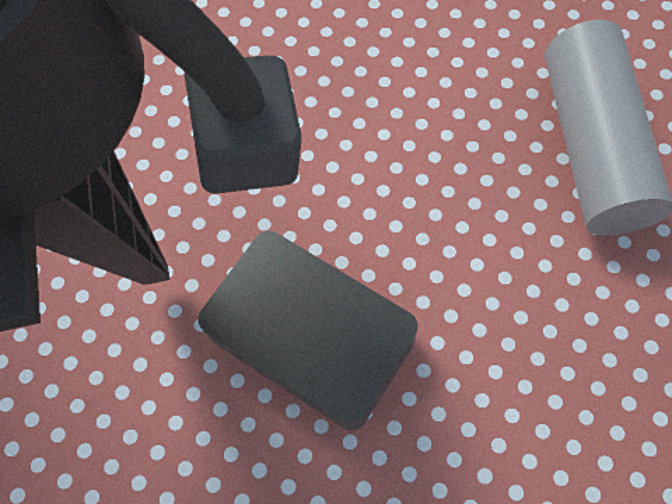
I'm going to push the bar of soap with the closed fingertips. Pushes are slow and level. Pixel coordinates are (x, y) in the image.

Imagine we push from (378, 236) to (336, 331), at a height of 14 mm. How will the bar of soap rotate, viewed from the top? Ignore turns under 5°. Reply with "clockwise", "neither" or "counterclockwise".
clockwise
